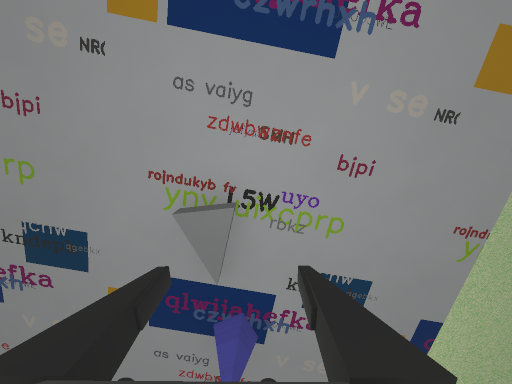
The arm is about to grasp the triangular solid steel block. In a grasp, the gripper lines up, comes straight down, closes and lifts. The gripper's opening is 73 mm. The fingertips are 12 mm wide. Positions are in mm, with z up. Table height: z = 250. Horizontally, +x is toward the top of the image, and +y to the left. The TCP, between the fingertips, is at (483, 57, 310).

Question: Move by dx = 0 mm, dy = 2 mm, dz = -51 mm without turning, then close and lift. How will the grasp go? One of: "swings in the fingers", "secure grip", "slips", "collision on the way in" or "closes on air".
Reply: collision on the way in
